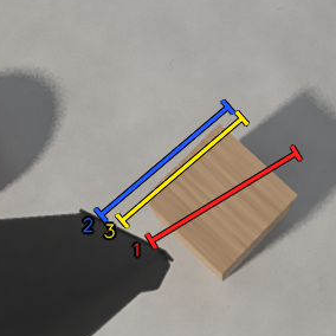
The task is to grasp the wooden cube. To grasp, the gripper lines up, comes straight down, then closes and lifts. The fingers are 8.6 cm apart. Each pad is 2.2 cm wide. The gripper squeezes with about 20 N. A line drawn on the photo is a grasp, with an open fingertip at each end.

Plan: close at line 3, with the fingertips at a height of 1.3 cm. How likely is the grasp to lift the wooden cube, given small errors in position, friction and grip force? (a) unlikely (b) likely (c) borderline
b
